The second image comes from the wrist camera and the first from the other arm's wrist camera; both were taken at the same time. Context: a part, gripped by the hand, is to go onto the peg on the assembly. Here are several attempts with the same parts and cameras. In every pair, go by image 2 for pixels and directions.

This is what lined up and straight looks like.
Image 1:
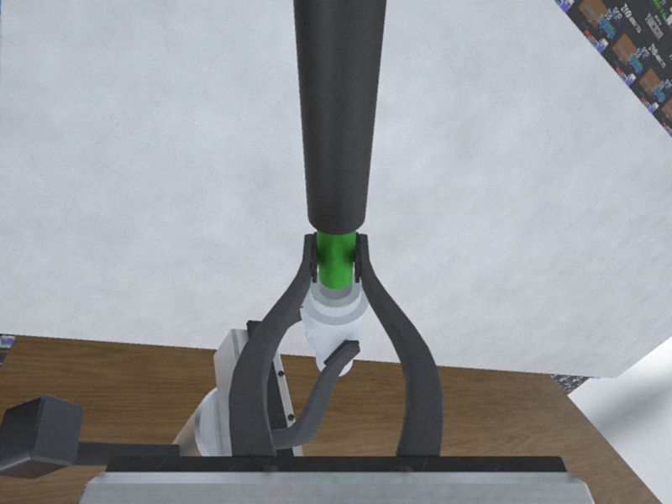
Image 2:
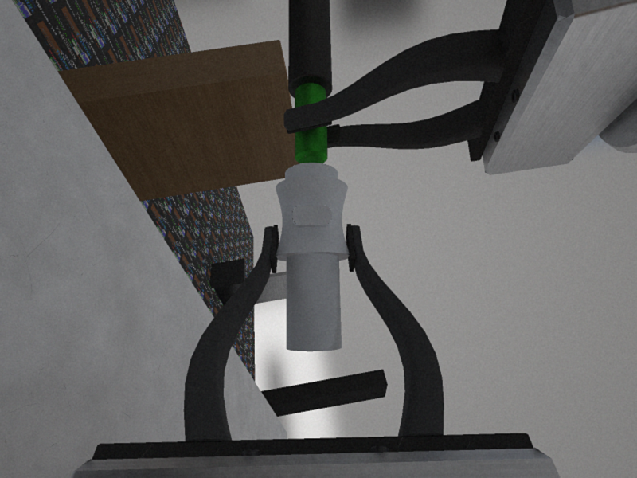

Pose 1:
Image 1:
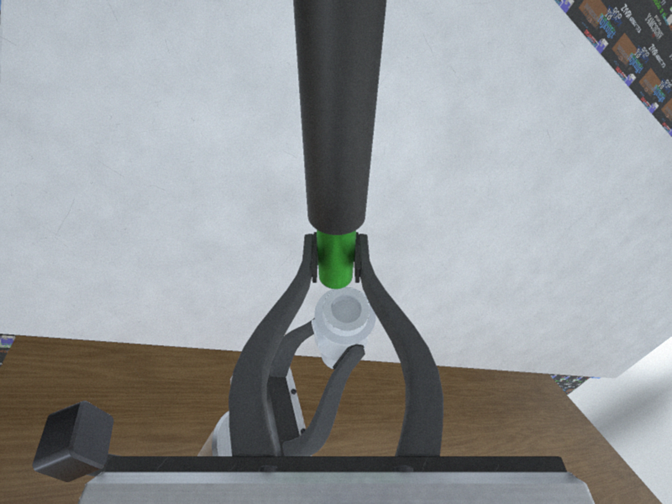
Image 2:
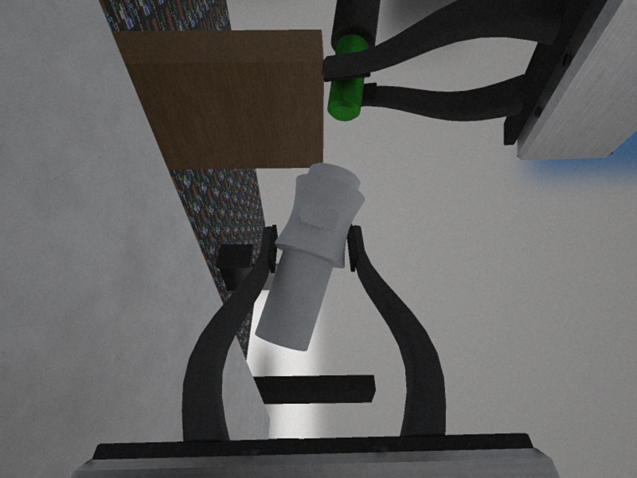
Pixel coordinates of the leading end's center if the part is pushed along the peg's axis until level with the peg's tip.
(342, 121)

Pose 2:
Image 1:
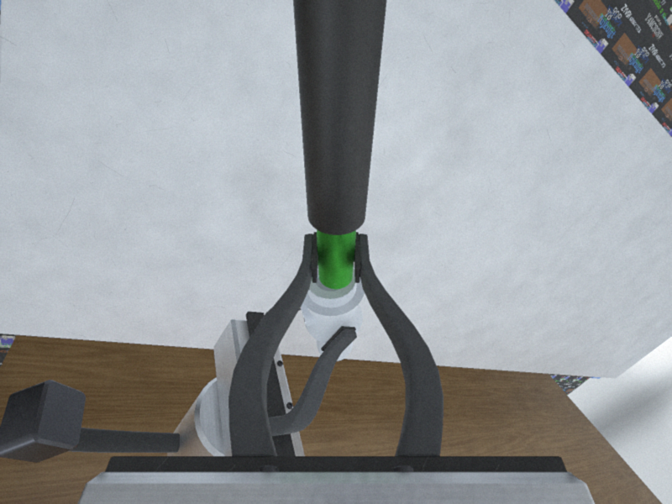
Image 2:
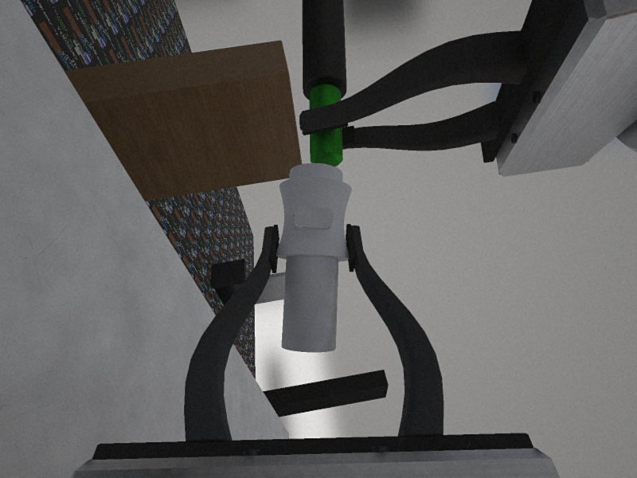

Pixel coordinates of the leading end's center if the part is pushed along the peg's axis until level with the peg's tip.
(316, 162)
